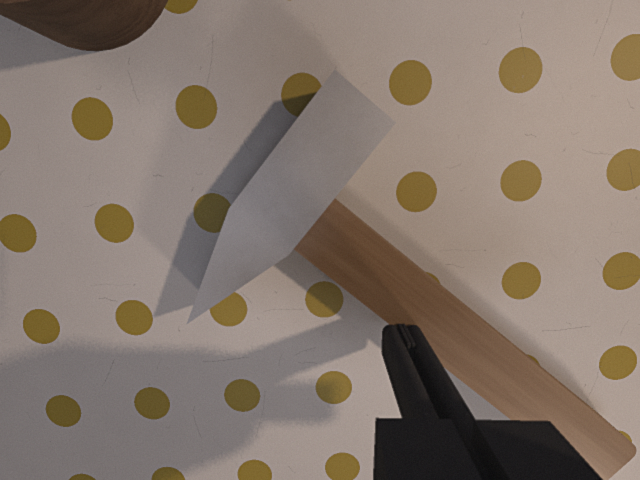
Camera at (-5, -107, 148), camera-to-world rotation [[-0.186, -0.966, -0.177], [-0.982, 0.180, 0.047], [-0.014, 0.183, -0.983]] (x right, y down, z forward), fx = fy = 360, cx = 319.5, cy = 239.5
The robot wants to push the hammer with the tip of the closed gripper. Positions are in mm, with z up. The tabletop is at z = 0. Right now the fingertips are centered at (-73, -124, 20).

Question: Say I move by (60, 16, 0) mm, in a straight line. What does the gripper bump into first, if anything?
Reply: The hammer
